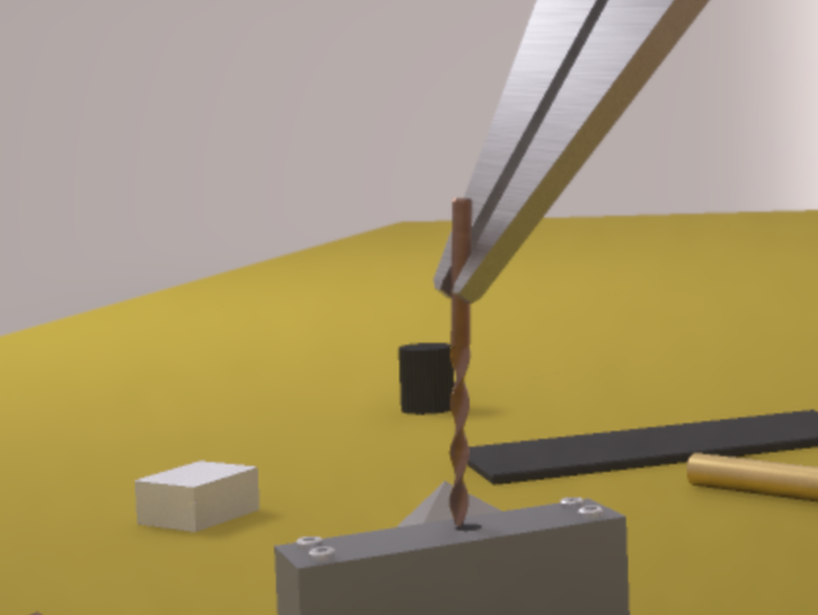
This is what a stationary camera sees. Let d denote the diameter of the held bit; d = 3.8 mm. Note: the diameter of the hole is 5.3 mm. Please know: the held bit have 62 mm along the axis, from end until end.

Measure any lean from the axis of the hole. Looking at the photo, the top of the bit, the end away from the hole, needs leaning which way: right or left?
left
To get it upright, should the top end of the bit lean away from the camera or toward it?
away
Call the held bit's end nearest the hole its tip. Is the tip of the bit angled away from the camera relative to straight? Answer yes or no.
yes
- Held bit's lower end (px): [458, 523]
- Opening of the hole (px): [468, 527]
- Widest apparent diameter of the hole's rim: 28 px
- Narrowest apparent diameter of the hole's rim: 7 px
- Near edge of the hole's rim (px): [469, 531]
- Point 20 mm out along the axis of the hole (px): [464, 422]
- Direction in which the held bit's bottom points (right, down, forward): [-0.02, 0.99, 0.11]
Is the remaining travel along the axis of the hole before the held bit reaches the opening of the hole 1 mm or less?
Yes
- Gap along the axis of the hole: 0.0003 m
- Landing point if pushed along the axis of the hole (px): [458, 524]
